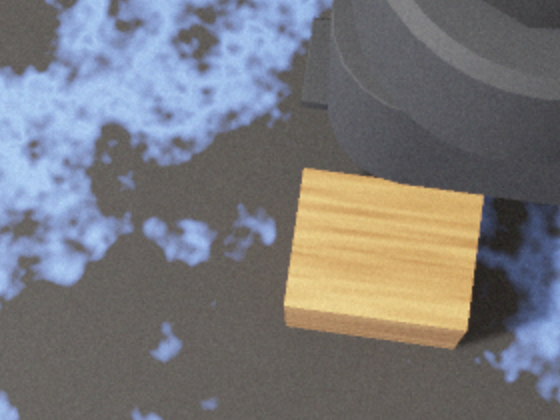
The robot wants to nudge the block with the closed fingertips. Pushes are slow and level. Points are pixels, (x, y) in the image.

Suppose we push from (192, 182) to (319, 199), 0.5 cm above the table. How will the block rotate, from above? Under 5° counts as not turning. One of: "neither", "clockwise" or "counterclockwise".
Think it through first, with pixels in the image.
In the image, it goes mostly right.
The center of mass is at (381, 261). Projected to the push's height, it's at (378, 270).
The push's line passes above the center of mass.
Pushing right, above the center of mass, turns it clockwise.
Answer: clockwise
